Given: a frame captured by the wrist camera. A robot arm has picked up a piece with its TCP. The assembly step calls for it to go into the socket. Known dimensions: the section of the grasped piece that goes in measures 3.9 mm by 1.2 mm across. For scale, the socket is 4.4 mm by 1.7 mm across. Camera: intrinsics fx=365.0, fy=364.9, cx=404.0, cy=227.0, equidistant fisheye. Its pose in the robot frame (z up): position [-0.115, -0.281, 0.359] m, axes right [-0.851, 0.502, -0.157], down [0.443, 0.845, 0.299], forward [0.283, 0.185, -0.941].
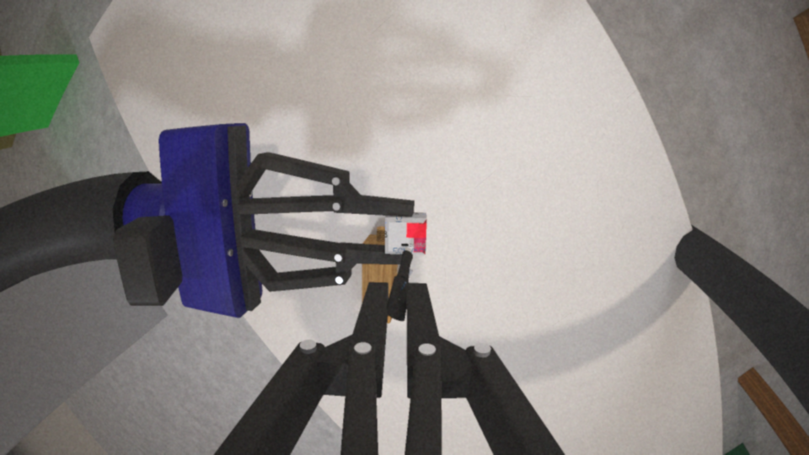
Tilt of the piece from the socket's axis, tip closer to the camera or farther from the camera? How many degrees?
4° farther
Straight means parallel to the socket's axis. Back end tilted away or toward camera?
toward
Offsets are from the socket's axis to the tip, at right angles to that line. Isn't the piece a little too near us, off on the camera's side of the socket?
No
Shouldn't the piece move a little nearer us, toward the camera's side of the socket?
Yes
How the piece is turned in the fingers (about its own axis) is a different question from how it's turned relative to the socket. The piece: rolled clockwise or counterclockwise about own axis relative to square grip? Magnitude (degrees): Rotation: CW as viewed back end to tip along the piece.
Hard to tell from this view: probably between 50° clockwise and 13° clockwise. A closer look or another angle would help.
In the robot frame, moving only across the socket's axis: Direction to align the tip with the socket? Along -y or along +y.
-y
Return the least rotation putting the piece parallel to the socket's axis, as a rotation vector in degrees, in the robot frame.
[-4, 0, -1]
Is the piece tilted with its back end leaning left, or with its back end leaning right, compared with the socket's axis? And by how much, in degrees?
2° left
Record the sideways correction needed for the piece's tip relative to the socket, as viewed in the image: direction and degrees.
Left, 2°
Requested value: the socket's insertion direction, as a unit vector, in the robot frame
[0.12, -0.04, -0.99]
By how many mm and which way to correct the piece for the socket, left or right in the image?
2.4 mm left
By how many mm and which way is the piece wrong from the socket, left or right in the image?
2.4 mm right
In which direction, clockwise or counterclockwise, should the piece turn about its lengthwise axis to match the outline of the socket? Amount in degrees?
Hard to tell from this view: probably between 0° and 38° counterclockwise. A closer look or another angle would help.
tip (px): [408, 248]
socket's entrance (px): [404, 244]
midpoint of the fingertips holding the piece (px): [397, 297]
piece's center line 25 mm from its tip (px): [406, 261]
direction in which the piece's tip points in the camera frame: [0.06, -0.21, 0.98]
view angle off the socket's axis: 19°
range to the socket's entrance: 21.2 cm
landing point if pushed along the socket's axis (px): [408, 247]
